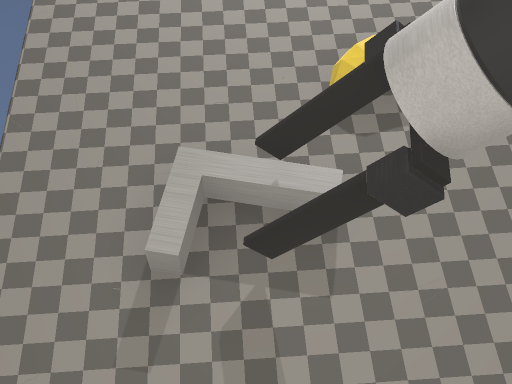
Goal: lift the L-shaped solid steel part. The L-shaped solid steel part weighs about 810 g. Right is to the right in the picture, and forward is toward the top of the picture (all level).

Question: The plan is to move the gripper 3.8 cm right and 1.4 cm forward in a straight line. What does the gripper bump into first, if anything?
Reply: Nothing
